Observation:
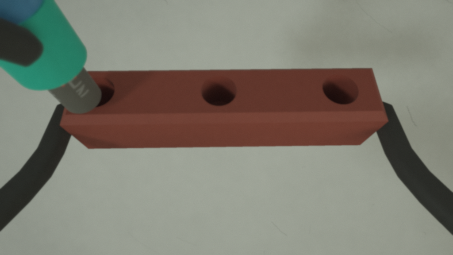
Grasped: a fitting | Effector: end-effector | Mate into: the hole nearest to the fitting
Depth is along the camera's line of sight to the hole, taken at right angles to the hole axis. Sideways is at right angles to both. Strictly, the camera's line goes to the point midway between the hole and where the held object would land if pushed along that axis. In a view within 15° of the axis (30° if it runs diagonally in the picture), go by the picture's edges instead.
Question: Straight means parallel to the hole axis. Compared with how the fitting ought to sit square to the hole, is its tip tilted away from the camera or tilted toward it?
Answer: Toward it
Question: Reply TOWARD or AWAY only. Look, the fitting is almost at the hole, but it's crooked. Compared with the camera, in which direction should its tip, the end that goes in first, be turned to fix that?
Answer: AWAY
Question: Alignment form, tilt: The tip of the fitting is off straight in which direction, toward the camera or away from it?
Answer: The tip is off straight by 3° toward the camera.
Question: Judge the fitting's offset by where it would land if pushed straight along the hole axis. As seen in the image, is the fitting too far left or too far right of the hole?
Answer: Too far left
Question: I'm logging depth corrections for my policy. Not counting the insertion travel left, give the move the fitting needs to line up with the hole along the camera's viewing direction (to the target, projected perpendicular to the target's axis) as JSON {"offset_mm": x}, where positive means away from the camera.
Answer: {"offset_mm": 3.0}
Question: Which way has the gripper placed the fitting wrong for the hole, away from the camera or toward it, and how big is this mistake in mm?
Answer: Toward the camera, 3.0 mm.
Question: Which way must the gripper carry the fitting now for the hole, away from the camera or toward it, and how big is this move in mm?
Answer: Away from the camera, 3.0 mm.
